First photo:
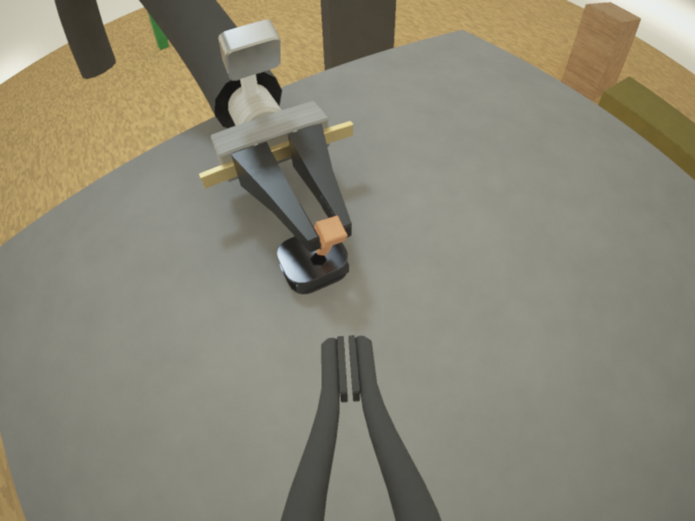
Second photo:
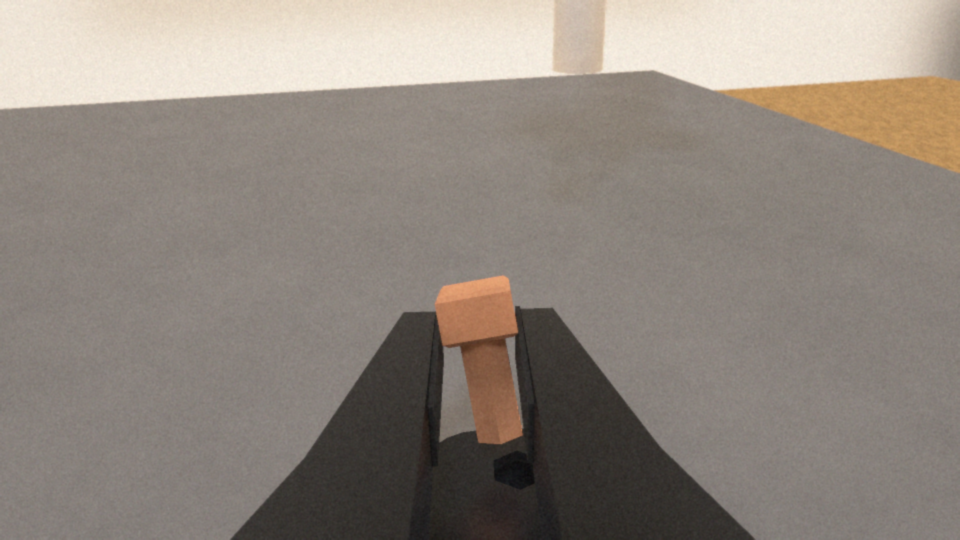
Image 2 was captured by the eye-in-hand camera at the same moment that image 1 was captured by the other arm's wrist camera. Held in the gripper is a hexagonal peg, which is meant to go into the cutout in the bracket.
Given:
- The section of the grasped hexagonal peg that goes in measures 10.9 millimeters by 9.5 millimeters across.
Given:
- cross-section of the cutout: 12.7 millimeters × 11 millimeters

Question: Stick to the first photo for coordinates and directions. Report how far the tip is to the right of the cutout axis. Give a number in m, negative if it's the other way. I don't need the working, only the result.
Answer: 0.0037

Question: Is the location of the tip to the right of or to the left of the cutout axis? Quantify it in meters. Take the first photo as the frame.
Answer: right, 0.0037 m

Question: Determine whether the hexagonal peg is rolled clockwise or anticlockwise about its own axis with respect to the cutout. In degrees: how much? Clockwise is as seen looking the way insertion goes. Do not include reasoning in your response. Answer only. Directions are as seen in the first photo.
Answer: 0°

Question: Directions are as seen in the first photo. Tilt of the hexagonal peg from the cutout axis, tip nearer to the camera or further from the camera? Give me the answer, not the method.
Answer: further

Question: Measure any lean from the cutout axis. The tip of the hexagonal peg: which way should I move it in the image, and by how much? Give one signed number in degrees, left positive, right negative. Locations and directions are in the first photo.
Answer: -13°

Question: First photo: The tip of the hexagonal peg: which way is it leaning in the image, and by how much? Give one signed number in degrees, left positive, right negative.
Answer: 13°

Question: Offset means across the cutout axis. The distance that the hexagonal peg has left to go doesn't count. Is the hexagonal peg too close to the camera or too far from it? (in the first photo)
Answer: Too far
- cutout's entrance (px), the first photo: [318, 259]
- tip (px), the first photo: [322, 249]
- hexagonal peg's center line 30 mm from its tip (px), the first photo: [331, 230]
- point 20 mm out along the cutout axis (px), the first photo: [316, 242]
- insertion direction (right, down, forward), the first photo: [0.02, 0.56, 0.83]
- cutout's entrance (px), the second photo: [518, 469]
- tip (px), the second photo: [500, 433]
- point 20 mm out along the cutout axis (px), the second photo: [518, 395]
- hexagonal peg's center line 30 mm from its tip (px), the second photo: [475, 299]
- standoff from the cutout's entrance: 0.0100 m
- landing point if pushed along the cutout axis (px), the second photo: [500, 470]
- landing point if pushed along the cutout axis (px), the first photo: [323, 257]

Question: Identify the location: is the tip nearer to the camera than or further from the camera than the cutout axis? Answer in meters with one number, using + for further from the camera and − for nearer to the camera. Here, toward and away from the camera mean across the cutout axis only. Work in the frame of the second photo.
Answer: -0.0002
